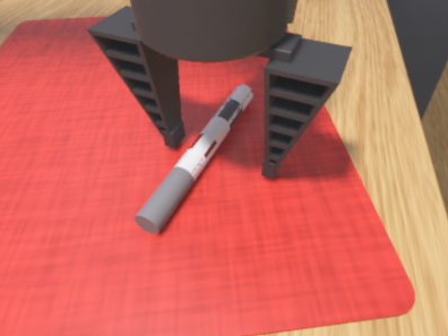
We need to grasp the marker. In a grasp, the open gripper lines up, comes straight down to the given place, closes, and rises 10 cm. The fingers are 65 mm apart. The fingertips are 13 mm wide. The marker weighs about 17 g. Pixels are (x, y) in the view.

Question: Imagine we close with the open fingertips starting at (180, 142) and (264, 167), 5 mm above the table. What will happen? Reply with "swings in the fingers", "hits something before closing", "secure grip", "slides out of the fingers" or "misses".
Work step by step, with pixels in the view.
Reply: Way in: clear.
The fingers overlap it by 11 mm from their tips.
Width at the pads: 15 mm
Once gripped, the pads press on it head-on.
Weight: about 17 g
Center of mass: (204, 146), 0 mm horizontally from the middle of where it's gripped
The pads can hold that.
Answer: secure grip
